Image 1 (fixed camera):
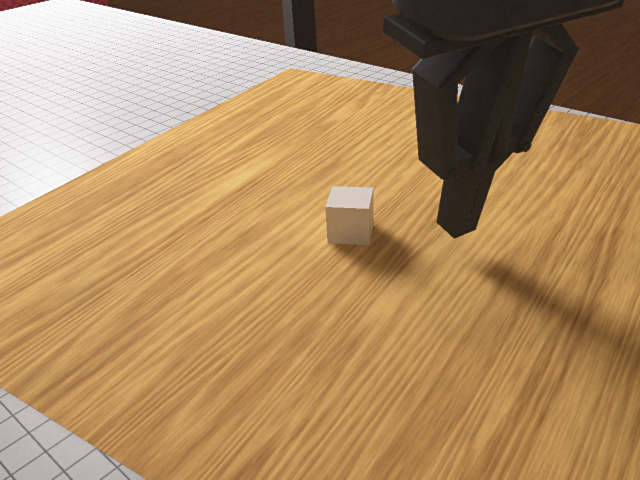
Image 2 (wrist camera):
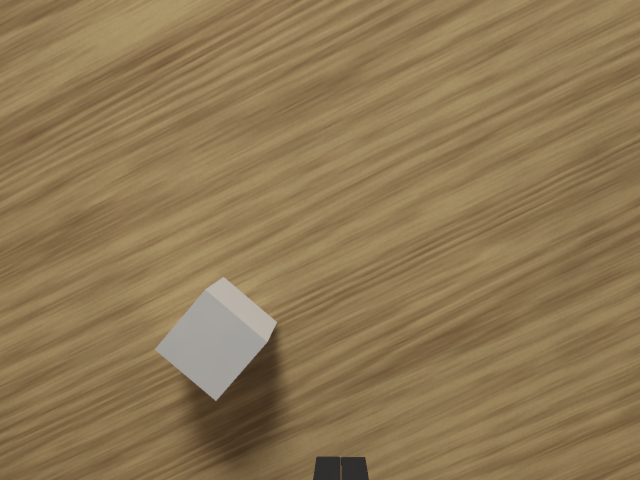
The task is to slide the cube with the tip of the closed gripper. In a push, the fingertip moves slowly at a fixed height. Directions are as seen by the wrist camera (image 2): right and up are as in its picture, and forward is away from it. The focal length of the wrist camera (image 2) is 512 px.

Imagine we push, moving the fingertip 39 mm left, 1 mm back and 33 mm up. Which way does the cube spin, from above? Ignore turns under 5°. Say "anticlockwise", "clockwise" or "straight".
clockwise
